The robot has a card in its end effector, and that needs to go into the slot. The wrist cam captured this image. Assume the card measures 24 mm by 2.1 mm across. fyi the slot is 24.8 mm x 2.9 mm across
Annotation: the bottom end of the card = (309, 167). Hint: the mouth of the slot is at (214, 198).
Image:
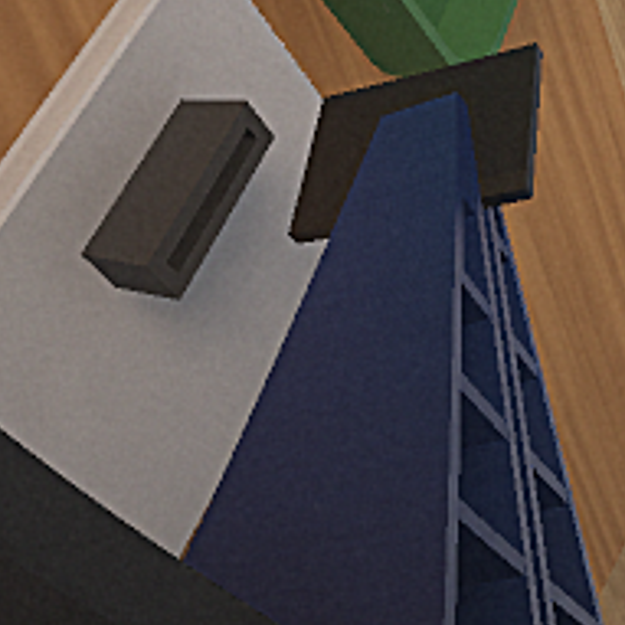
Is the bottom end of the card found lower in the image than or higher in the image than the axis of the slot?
Higher
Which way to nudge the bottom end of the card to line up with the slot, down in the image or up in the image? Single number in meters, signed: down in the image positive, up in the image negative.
0.0053
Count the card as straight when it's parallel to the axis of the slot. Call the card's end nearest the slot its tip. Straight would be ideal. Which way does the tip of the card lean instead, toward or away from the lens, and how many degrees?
Toward the lens, 9°
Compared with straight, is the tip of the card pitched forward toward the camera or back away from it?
The tip is pitched forward toward the camera.
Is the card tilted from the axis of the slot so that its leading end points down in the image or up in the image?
Down
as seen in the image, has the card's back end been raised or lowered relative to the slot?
it's been raised.
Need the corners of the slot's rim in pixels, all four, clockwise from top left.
(247, 126), (257, 138), (178, 273), (166, 262)
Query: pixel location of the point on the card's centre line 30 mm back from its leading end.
(520, 120)
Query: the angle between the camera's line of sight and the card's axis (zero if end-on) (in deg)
61 degrees
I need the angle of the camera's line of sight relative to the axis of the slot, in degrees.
46 degrees
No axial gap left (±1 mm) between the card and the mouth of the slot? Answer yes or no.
No
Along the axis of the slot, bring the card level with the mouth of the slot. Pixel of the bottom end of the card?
(212, 161)
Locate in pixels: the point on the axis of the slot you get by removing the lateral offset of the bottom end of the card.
(310, 207)
